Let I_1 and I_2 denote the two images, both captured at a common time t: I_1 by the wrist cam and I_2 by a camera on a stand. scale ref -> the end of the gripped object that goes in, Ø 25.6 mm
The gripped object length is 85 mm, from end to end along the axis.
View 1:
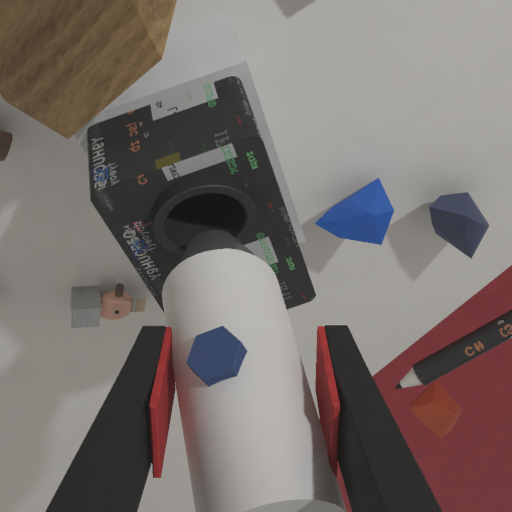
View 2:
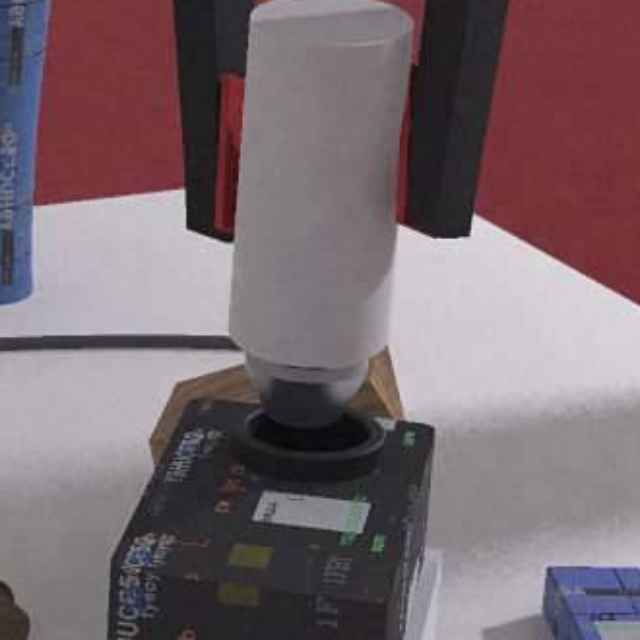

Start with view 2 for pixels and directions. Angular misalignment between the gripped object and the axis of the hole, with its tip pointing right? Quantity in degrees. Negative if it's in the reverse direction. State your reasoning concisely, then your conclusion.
Tip at (302, 413)
50 mm back along its center line: (319, 188)
If it were straight, that would be at (319, 188)
The difference has a component of 0.0 px left
At about 4.92 px/mm, that's 0.0 / 4.92 = 0.0 mm
Its back end leans asin(0.0 / 50) = 0° that way
Answer: 0
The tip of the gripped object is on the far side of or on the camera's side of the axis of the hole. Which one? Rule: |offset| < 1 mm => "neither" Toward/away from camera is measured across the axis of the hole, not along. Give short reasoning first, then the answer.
View 2: tip at (302, 413), hole at (307, 427)
View 1: tip at (211, 246), hole at (205, 223)
Let g be the gap along the axis, d the offset away from view 2's camera, and s the offset to the right in view 2
s ≈ -1.3 mm
In view 2 it looks 2.9 mm out along the axis: 0.92 g + 0.39 d = 2.9
In view 1 it looks 7.4 mm out along the axis: 0.74 g - 0.65 d - 0.18 s = 7.4
Solving: g = 5.3 mm, d = -5.0 mm
Answer: Camera's side
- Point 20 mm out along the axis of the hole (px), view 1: (216, 273)
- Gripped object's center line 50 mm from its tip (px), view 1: (244, 391)
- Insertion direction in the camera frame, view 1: [-0.21, -0.65, 0.73]
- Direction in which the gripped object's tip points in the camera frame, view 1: [-0.21, -0.65, 0.73]
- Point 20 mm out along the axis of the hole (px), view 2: (314, 340)
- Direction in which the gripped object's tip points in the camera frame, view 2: [-0.02, 0.92, 0.39]
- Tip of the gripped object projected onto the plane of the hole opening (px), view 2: (301, 436)
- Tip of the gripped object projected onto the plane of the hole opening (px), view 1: (208, 234)
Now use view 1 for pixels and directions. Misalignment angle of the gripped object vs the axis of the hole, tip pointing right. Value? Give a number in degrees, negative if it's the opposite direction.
0
